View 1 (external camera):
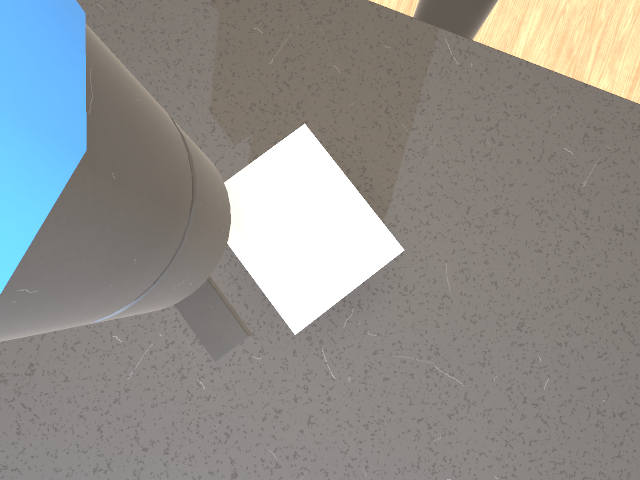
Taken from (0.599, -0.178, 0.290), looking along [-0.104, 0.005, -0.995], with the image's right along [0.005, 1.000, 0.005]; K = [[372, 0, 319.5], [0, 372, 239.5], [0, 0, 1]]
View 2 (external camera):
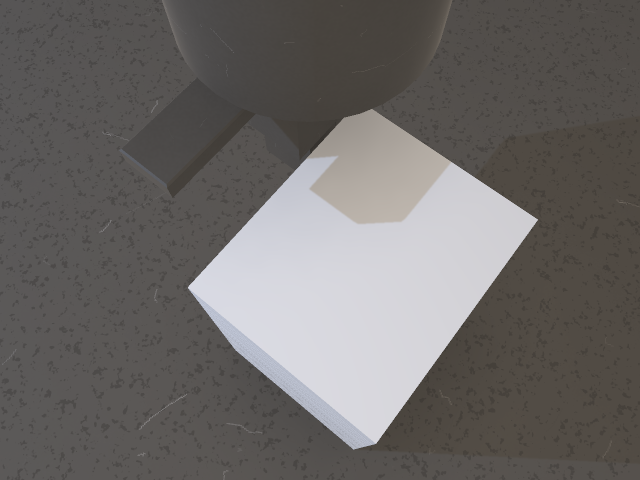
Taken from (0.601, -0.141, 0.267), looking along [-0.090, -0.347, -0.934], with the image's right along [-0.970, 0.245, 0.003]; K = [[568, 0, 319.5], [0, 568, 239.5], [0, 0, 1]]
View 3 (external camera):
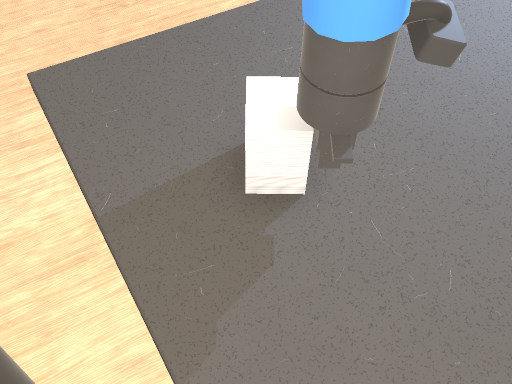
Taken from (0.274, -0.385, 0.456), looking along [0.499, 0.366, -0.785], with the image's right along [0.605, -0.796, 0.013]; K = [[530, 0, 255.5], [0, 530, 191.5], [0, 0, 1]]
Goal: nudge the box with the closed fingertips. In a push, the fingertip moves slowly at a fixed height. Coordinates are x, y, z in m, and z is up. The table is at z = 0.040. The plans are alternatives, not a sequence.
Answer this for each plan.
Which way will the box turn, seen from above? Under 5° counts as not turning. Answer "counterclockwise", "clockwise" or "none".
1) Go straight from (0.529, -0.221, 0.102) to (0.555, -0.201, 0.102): none
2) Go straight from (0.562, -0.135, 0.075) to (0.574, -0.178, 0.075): none
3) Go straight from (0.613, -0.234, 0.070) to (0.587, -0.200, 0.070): none
